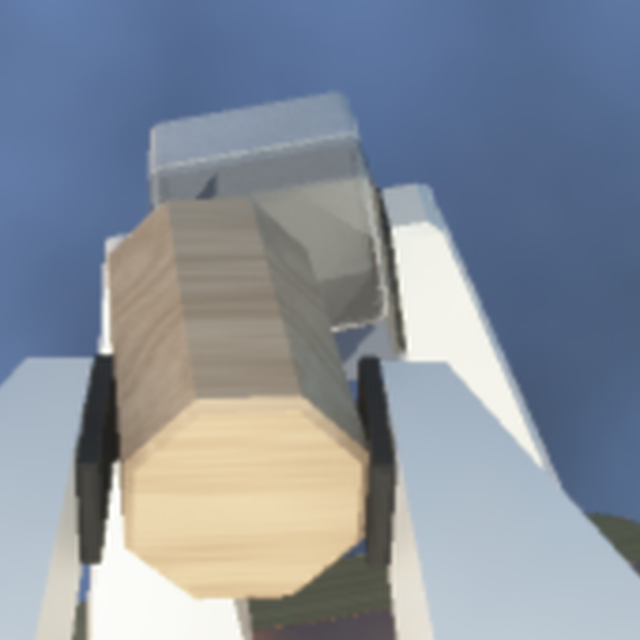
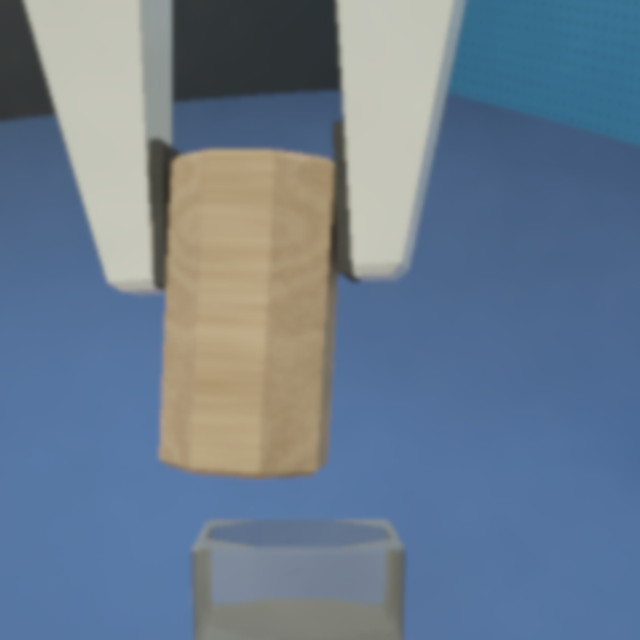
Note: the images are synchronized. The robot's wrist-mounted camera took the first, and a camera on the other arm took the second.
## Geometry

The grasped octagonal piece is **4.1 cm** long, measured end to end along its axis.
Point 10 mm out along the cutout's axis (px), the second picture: (298, 456)
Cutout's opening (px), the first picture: (278, 295)
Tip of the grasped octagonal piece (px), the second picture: (244, 467)
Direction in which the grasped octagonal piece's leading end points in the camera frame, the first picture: [-0.11, -0.42, 0.90]
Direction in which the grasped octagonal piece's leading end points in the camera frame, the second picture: [-0.05, 0.98, 0.20]
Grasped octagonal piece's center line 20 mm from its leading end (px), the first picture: (223, 380)

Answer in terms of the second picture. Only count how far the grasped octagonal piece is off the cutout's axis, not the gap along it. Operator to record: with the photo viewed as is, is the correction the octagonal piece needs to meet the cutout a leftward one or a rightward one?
Rightward

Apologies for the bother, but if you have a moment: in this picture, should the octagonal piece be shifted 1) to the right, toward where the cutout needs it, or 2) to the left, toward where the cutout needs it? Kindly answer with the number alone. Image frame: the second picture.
1
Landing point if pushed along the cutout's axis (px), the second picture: (244, 525)
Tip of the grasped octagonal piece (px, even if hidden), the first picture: (206, 284)
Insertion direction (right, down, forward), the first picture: [-0.05, -0.39, 0.92]
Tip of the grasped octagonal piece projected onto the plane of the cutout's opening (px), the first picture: (204, 253)
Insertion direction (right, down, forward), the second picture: [0.00, 0.99, 0.16]
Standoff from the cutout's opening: 7.9 mm
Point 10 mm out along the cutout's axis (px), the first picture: (284, 336)

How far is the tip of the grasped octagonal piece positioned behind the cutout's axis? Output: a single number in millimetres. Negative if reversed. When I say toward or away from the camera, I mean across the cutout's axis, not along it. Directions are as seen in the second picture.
7.0
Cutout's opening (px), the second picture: (298, 532)

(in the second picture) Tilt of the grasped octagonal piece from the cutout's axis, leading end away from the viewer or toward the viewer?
Away

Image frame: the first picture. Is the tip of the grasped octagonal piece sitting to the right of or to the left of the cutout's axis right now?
Left

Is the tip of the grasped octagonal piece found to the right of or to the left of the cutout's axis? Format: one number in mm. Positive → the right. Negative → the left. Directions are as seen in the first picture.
-7.8
